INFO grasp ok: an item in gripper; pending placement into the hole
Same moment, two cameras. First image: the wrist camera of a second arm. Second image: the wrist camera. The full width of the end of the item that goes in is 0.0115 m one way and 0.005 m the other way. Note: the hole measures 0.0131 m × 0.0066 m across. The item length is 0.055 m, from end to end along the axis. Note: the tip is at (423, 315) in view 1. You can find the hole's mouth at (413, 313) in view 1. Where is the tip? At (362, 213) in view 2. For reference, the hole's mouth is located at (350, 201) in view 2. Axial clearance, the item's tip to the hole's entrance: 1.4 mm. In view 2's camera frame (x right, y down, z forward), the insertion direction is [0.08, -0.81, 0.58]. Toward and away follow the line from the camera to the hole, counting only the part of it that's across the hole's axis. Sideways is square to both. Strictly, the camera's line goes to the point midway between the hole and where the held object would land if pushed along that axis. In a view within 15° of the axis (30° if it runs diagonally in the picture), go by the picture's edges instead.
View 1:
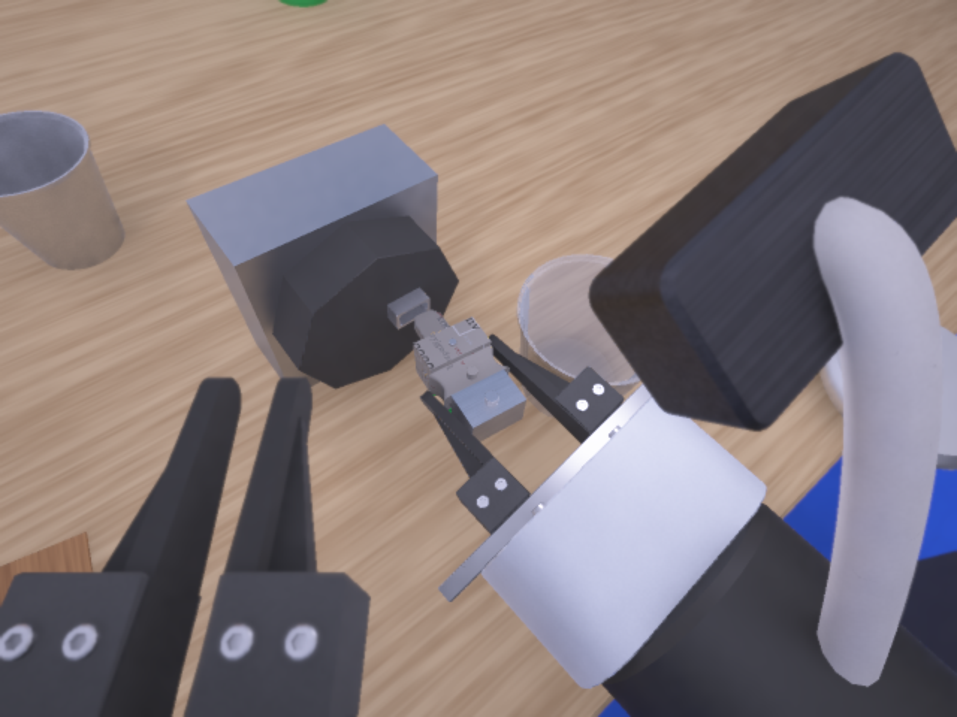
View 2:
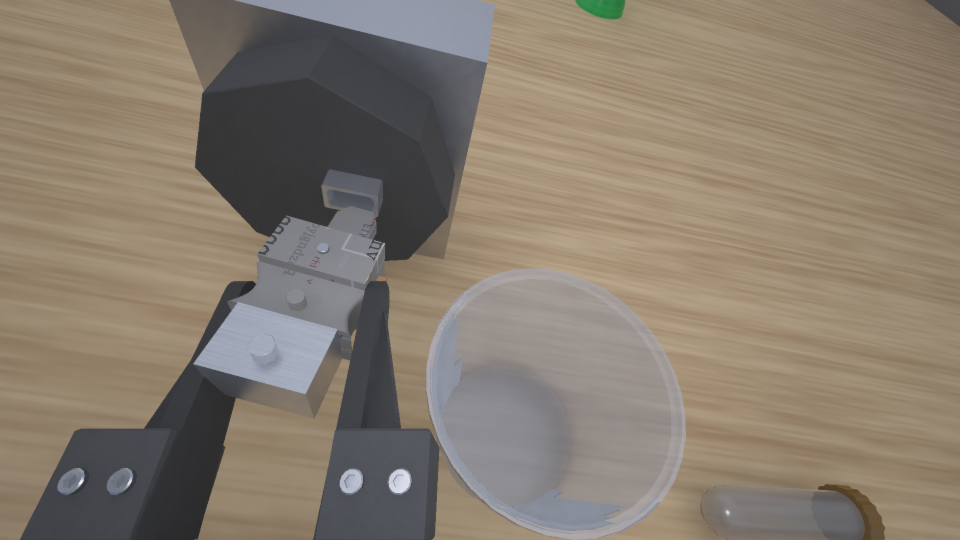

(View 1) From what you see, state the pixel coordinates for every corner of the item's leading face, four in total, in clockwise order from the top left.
(414, 316), (431, 309), (431, 314), (415, 321)

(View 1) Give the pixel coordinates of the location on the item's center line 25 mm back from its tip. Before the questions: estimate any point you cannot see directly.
(455, 360)

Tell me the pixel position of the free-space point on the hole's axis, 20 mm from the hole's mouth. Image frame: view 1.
(444, 348)

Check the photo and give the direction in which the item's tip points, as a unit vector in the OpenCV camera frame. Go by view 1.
[-0.52, -0.72, 0.46]

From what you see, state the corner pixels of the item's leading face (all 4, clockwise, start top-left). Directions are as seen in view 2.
(349, 205), (374, 212), (374, 220), (350, 213)

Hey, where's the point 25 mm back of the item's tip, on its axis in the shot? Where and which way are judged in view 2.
(324, 278)

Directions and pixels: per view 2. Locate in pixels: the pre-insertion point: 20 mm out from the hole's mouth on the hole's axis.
(330, 257)

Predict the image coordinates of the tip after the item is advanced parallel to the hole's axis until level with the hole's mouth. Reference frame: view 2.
(363, 209)

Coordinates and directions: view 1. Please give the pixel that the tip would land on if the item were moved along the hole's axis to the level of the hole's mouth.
(421, 313)

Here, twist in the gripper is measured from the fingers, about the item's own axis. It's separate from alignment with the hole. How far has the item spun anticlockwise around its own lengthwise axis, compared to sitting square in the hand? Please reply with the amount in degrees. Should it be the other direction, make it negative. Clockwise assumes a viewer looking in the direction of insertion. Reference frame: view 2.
-11.4

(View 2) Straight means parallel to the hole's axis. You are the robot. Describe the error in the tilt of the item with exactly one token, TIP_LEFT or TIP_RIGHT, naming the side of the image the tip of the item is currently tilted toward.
TIP_RIGHT

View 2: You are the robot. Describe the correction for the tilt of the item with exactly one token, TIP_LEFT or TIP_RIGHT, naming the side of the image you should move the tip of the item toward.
TIP_LEFT

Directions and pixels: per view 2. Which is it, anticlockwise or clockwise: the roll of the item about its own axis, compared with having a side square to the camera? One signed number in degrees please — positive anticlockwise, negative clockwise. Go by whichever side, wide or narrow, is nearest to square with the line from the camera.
21.6

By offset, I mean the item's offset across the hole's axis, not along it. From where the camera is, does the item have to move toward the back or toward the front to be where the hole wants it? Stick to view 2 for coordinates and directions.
front

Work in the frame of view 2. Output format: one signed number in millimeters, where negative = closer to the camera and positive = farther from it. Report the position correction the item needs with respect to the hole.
-1

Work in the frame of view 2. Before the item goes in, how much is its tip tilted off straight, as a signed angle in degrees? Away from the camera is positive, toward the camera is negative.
+1.7°

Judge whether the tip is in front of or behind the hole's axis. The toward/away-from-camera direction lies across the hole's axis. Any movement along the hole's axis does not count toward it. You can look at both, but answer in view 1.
behind

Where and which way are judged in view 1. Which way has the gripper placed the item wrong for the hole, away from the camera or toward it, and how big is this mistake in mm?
Away from the camera, 4 mm.
